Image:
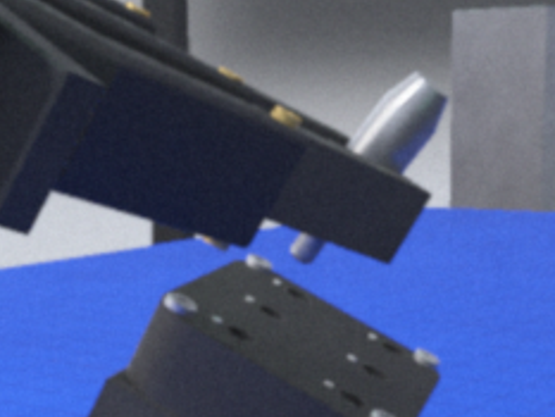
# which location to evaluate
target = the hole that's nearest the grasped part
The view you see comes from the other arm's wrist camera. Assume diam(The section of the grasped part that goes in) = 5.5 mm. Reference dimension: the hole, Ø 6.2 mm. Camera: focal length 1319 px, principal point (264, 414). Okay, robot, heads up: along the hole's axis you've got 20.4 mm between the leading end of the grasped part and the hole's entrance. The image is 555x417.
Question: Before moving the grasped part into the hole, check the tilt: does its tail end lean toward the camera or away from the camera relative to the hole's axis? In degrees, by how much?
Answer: toward, 6°

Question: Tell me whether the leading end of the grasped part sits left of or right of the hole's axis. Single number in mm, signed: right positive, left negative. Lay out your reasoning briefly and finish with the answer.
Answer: Tip at (298, 258), hole at (239, 333)
Gap along the axis ≈ 20.4 mm
Pushed straight in, it lands at (254, 342)
Its miss has a component of 16.9 px right
Scale that way ≈ 4.73 px/mm
Offset = 16.9 / 4.73 = 3.6 mm
=> 3.6

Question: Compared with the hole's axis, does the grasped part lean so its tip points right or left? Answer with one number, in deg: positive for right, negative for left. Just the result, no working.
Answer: -10

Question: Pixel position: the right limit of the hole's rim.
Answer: (252, 340)

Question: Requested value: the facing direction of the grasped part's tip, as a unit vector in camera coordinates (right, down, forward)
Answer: [-0.58, 0.71, 0.41]

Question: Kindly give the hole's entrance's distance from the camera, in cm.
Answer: 28.0 cm

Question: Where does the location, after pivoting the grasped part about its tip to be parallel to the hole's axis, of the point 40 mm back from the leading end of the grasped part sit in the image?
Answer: (391, 80)
